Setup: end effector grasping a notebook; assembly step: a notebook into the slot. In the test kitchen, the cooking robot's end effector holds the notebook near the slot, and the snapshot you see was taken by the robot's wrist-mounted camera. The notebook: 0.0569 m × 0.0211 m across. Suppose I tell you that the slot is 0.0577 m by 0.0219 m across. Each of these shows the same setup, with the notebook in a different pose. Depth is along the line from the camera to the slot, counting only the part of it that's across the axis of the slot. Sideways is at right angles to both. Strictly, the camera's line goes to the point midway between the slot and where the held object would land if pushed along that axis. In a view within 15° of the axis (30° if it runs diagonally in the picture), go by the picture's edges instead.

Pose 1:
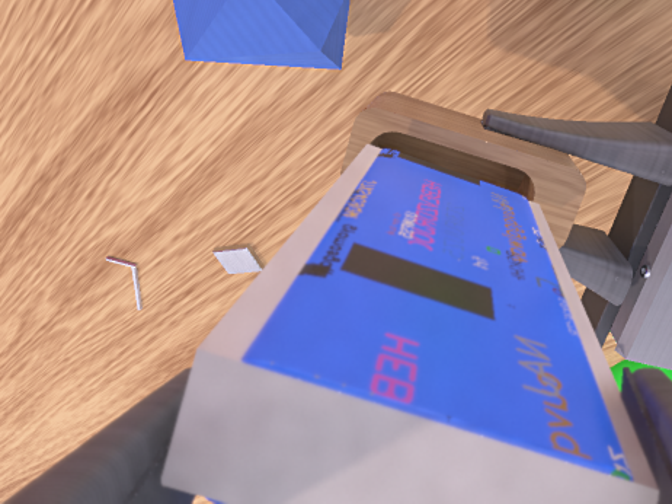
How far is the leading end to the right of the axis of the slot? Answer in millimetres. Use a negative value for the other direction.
-1
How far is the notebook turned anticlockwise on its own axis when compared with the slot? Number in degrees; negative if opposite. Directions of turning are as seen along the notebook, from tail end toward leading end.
-3
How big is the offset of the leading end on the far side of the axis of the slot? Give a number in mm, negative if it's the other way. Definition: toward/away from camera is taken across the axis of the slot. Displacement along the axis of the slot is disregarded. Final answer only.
3
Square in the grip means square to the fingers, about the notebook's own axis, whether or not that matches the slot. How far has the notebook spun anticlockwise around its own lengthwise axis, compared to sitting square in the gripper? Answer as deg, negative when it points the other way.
-20

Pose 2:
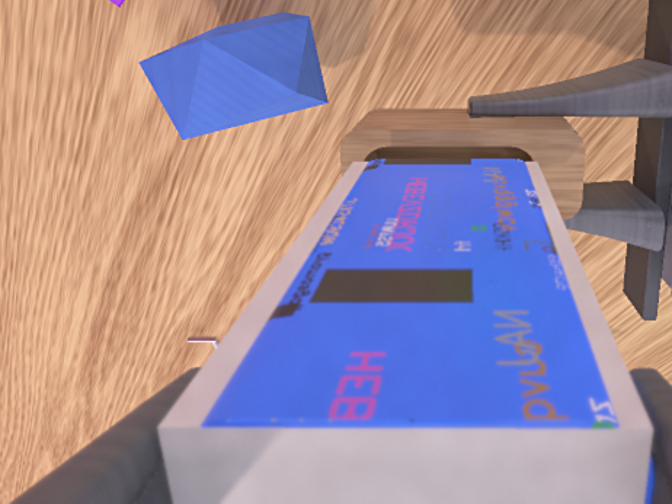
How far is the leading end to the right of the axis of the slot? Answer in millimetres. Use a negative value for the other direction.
0
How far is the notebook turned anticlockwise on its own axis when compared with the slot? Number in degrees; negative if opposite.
0
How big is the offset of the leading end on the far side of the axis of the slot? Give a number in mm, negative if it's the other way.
0
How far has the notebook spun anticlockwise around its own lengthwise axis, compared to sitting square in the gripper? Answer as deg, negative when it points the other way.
0

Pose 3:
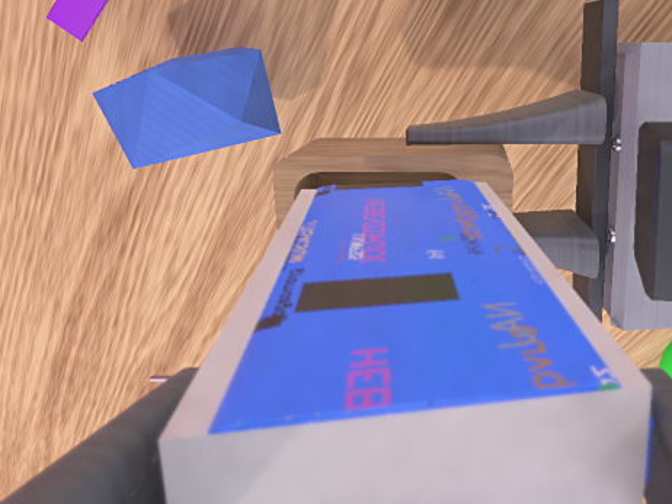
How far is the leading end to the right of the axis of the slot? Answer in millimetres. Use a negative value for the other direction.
7
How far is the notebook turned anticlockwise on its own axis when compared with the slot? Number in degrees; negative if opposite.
0
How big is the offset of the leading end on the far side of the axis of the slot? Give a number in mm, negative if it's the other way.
-4
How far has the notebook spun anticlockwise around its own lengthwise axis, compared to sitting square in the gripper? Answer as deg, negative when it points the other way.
0

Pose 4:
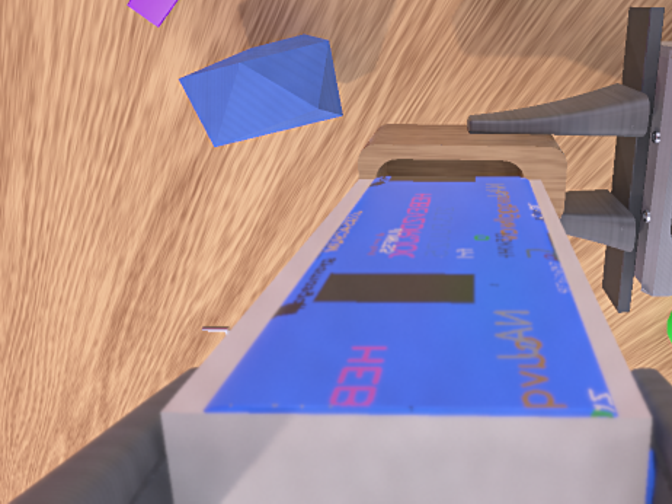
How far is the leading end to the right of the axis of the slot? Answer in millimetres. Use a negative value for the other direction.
1
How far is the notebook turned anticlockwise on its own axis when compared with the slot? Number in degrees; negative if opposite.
1
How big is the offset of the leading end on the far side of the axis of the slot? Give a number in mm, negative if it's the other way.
-7
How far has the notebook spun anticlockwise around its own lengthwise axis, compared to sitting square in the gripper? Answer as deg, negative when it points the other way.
0

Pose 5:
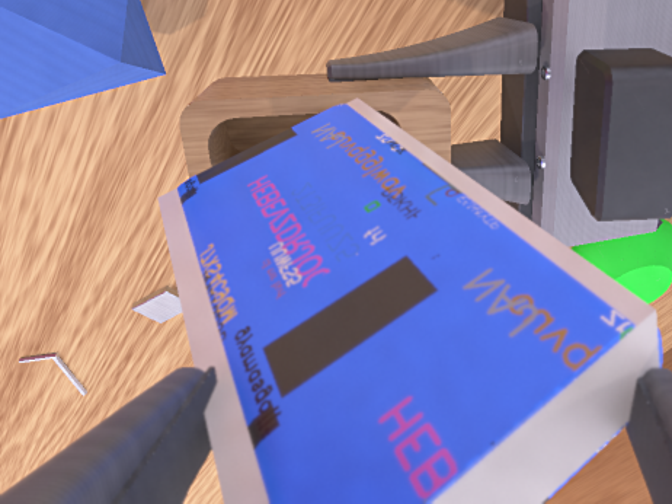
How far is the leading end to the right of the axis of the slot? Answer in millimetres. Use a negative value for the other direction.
-6
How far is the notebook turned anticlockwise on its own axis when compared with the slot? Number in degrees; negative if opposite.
19
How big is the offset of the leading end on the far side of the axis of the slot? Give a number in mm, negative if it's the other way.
2
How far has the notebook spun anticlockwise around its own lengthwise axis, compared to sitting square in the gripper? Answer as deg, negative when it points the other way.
16

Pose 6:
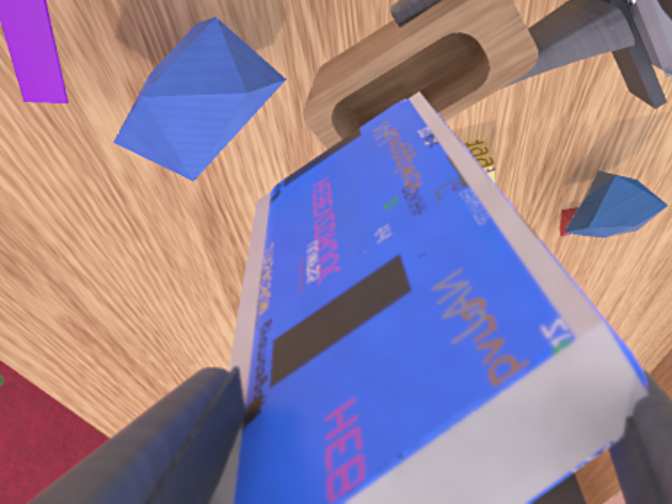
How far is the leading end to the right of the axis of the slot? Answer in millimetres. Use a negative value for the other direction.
-15
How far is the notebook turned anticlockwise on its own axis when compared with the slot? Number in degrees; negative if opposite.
-1
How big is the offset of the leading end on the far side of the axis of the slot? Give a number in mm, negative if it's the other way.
12
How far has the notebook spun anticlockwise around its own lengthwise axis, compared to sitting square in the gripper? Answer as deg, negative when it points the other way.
30

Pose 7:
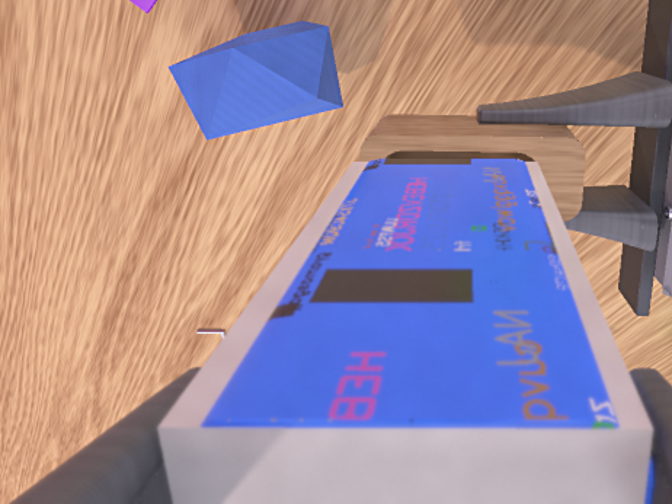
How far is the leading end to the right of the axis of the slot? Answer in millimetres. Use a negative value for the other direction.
-4
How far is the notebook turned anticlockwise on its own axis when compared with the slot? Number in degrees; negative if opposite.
1
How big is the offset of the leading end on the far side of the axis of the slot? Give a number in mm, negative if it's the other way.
-5
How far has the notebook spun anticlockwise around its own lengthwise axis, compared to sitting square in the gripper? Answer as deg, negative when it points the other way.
0

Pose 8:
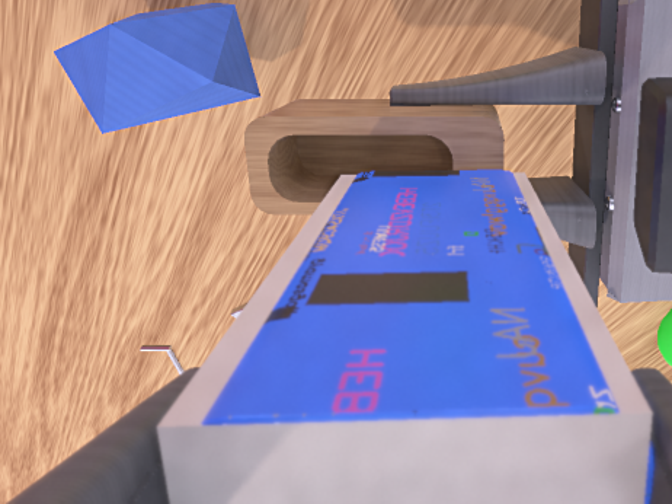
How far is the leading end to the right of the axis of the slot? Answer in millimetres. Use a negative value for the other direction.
25
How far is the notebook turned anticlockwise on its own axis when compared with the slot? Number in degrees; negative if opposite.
0
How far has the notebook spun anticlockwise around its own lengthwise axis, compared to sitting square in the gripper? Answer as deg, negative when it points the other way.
0
